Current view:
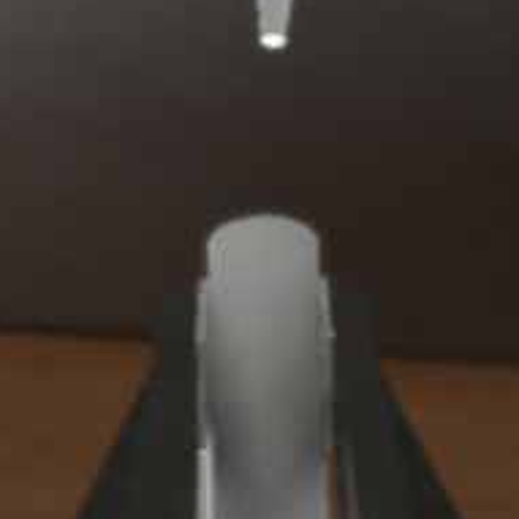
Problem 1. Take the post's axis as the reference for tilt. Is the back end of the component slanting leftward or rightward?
It slants rightward.
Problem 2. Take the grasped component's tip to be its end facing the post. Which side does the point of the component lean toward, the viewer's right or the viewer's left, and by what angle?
The viewer's left, 4°
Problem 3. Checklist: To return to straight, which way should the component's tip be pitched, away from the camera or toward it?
The tip should be pitched 6° toward the camera.
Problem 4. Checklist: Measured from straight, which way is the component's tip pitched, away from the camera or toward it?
The tip is pitched 6° away from the camera.
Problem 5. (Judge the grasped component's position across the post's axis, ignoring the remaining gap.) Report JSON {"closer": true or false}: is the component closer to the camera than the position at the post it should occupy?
{"closer": false}
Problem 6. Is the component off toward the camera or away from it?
away
